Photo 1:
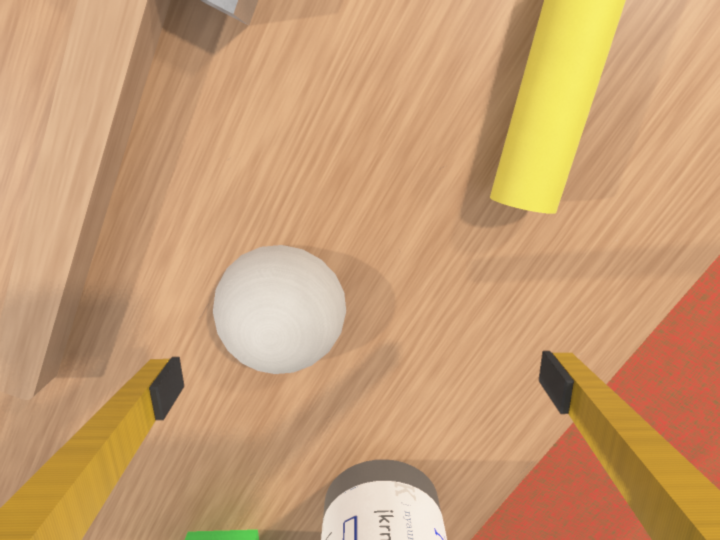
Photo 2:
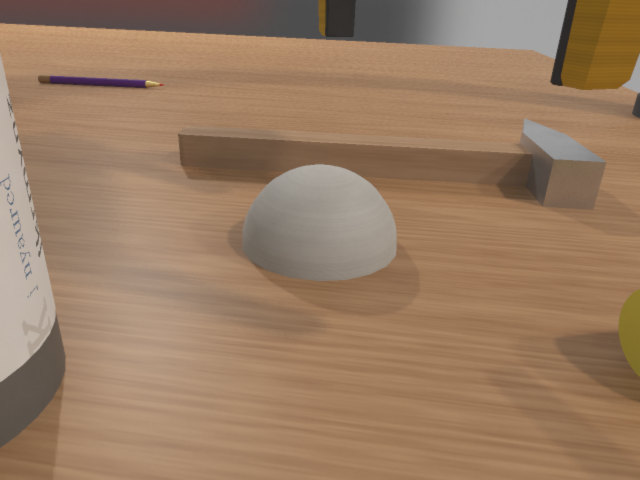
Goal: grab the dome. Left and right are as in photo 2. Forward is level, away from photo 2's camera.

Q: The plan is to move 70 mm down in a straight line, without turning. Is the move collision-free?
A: No.
